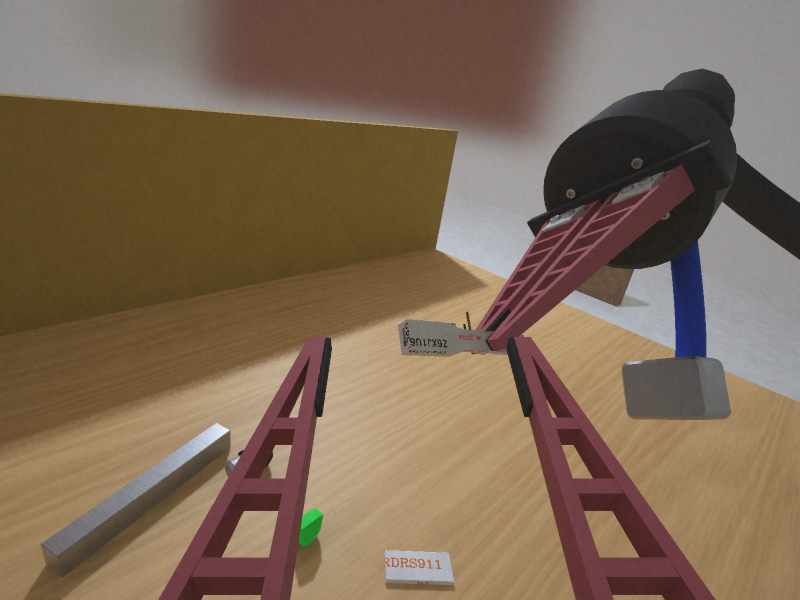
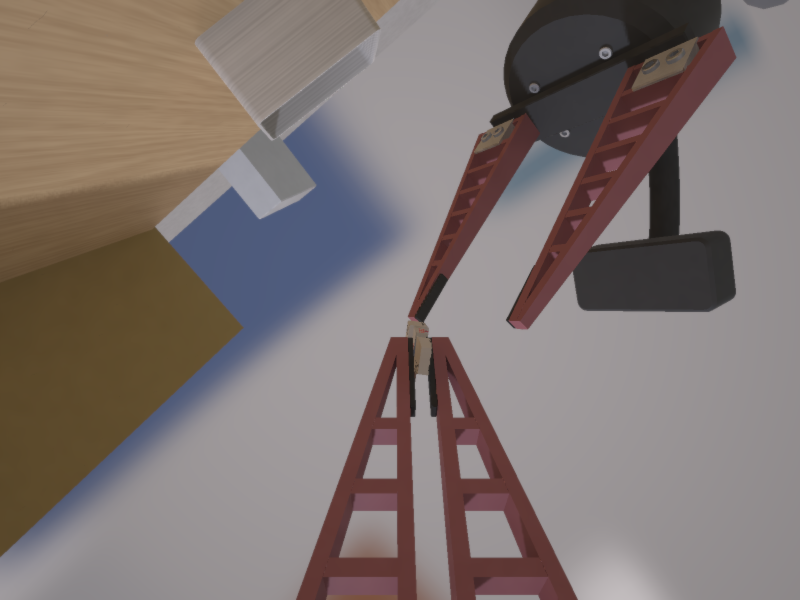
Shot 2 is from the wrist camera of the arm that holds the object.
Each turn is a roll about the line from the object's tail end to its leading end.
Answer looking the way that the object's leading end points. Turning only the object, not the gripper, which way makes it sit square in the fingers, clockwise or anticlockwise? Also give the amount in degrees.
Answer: Anticlockwise, 8 degrees
